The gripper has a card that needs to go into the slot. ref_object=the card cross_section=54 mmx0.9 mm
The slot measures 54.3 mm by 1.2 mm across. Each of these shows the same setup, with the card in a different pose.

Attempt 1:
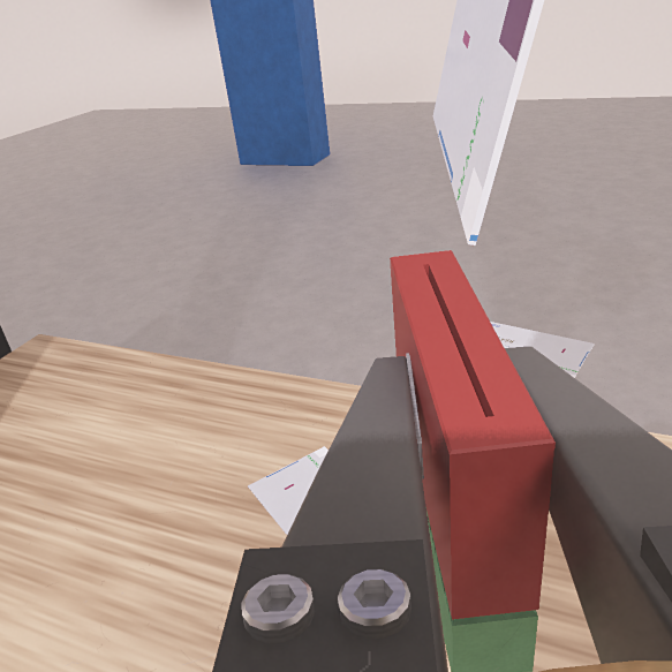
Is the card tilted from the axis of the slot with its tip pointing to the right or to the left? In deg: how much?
Left, 14°
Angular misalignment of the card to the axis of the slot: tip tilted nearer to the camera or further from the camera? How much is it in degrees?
Further, 3°
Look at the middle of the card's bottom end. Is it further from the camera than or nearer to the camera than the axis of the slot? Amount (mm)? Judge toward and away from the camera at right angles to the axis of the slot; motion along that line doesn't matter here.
Nearer, 0.2 mm
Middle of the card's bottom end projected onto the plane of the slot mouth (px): (450, 325)

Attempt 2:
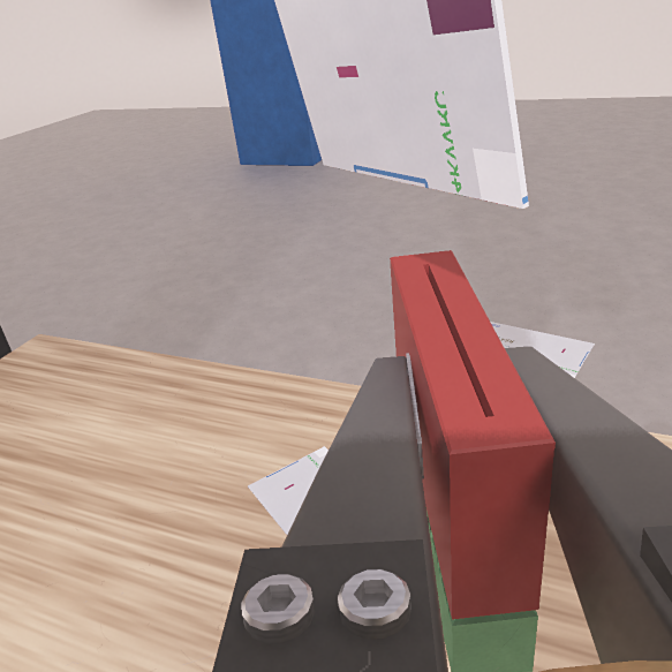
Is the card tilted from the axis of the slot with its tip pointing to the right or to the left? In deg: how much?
Right, 10°
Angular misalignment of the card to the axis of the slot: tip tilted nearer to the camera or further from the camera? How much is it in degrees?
Further, 1°
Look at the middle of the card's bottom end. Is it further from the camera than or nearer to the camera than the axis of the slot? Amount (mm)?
Nearer, 1.3 mm
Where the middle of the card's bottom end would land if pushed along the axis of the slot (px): (410, 329)

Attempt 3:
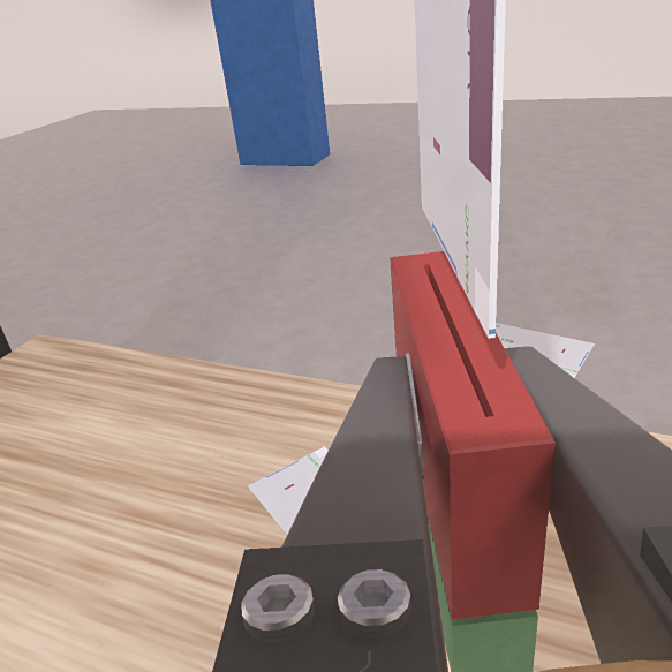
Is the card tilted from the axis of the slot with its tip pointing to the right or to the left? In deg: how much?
0°
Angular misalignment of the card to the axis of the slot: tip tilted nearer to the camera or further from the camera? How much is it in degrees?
0°
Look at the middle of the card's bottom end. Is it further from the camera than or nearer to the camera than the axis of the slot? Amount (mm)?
0.0 mm
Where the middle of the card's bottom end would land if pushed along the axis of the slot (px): (451, 324)

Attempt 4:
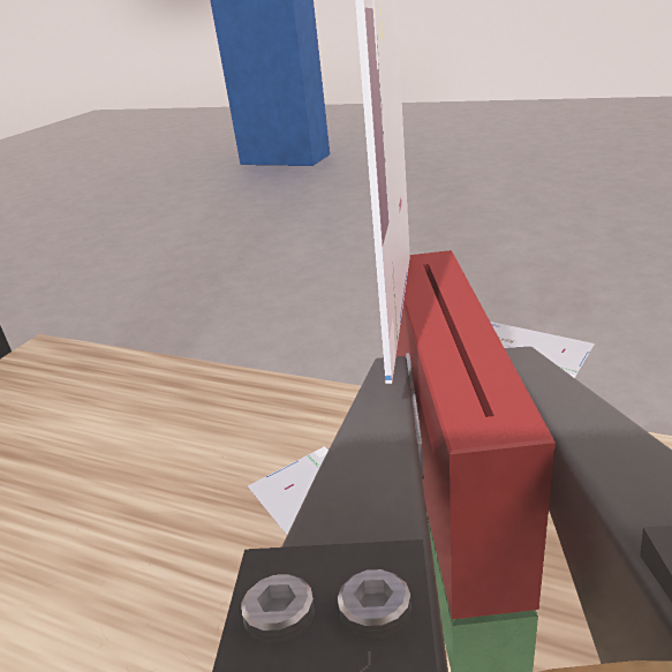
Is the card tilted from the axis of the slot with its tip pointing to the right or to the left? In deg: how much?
0°
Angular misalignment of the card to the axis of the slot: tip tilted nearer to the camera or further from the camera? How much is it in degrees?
Nearer, 4°
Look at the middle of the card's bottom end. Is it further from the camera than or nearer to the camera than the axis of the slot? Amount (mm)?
Further, 3.0 mm
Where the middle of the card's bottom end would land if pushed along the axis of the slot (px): (401, 318)

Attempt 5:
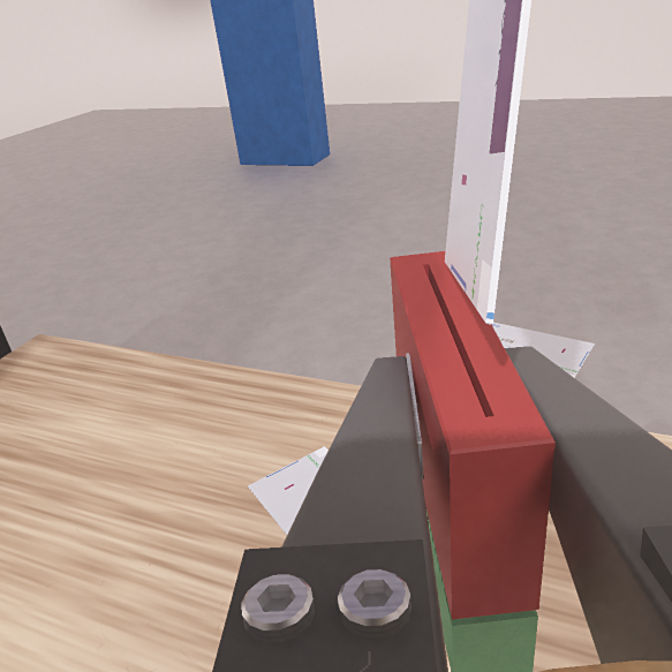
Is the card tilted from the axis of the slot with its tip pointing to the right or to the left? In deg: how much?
Left, 6°
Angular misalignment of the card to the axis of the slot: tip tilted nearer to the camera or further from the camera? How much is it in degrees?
Nearer, 16°
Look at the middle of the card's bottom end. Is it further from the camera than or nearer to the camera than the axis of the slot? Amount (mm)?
Nearer, 3.3 mm
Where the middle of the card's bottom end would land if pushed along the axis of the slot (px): (462, 333)

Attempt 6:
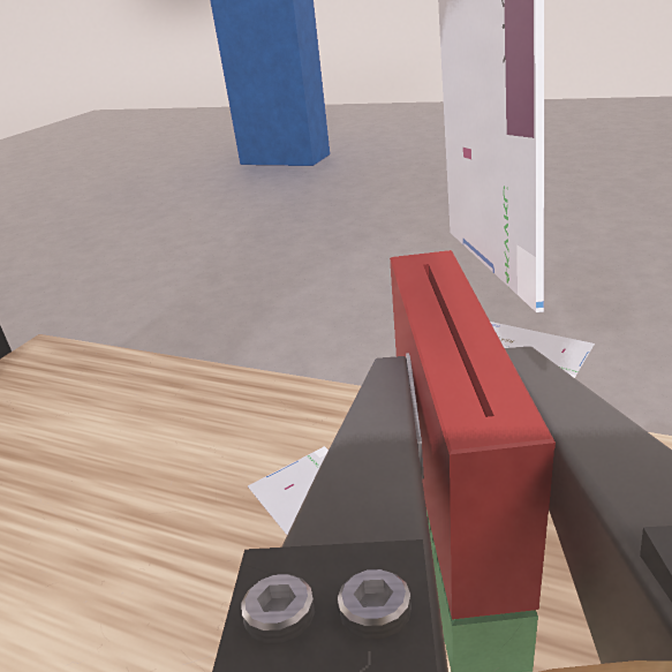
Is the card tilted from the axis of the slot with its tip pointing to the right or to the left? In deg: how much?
Right, 3°
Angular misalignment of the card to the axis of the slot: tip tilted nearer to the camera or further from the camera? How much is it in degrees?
Nearer, 10°
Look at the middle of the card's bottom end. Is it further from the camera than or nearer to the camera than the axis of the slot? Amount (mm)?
Nearer, 2.5 mm
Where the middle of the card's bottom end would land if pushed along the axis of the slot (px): (483, 331)

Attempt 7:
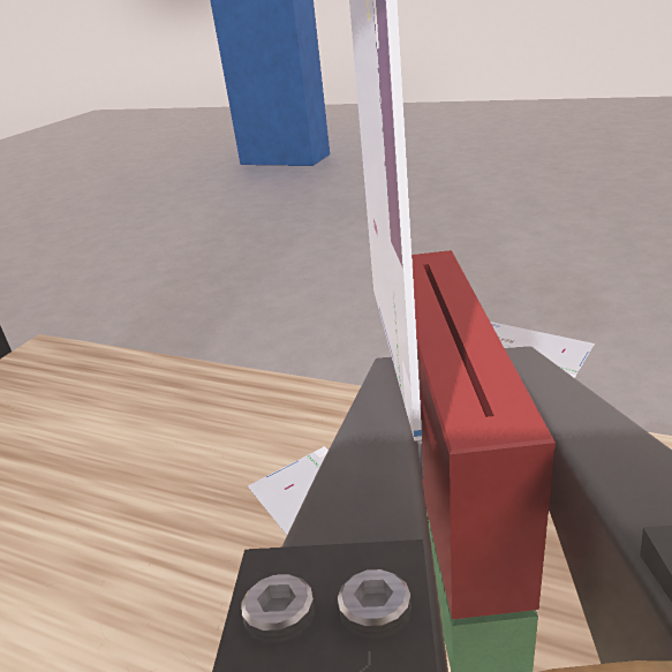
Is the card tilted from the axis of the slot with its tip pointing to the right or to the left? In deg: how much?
Right, 1°
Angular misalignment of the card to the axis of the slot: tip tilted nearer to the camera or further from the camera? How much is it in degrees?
Nearer, 7°
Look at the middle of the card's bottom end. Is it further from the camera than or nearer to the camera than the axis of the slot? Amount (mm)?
Nearer, 16.2 mm
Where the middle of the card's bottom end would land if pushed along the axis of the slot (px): (393, 377)

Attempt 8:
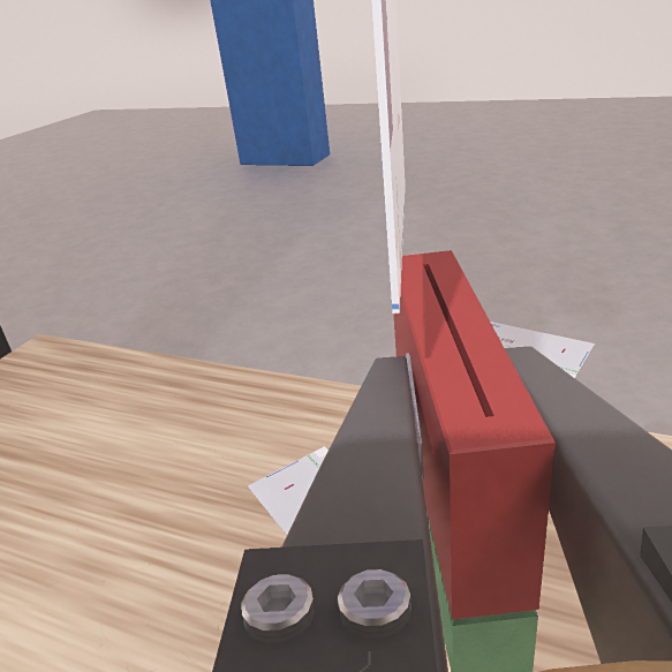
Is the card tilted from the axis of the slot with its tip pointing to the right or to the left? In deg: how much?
0°
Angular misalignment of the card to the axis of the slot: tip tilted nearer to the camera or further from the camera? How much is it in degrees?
0°
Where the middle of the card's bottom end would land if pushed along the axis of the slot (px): (405, 327)
